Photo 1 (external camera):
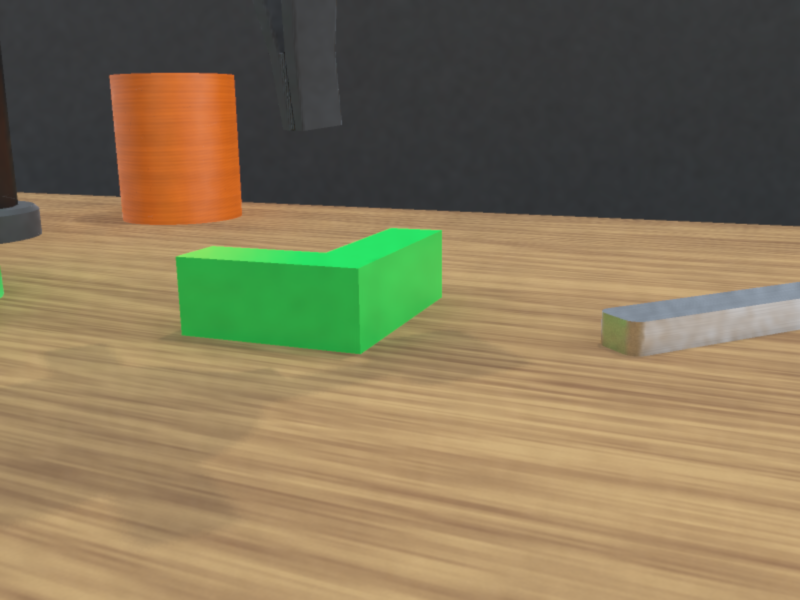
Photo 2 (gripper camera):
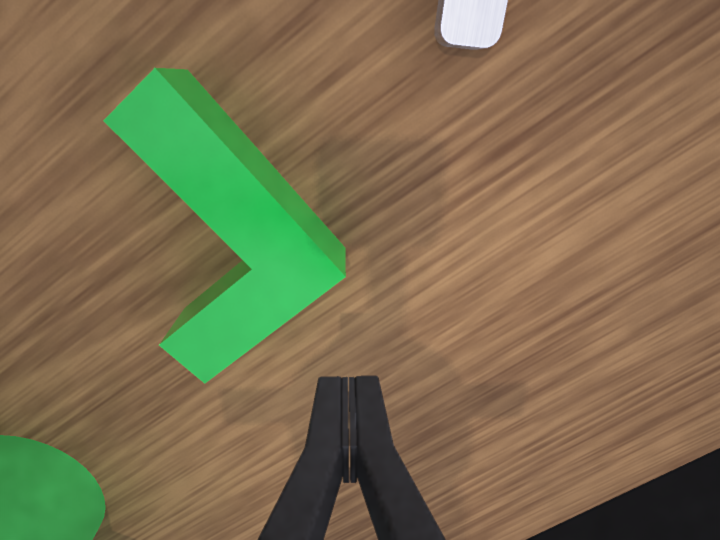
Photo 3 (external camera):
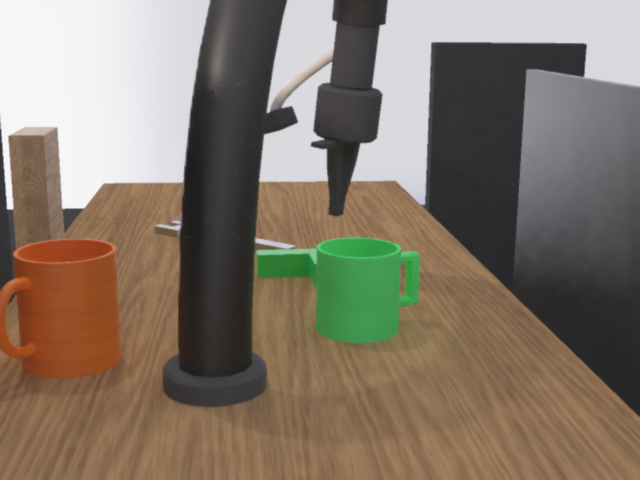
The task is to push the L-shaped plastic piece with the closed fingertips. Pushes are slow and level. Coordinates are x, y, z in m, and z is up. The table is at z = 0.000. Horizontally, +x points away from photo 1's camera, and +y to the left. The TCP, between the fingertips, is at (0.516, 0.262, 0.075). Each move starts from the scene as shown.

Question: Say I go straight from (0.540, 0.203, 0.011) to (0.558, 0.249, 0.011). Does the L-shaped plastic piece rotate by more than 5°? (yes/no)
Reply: no

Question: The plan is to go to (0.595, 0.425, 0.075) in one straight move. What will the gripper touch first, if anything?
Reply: The mug

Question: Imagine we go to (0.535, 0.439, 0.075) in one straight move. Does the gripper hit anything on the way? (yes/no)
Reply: no

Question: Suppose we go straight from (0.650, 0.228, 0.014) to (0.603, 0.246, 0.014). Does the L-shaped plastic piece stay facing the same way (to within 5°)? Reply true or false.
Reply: true

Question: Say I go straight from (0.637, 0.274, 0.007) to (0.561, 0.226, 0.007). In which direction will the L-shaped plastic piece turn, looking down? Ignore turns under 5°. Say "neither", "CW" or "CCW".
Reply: CW

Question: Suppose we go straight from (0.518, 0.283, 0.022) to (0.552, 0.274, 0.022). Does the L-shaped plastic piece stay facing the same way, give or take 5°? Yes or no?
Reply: No
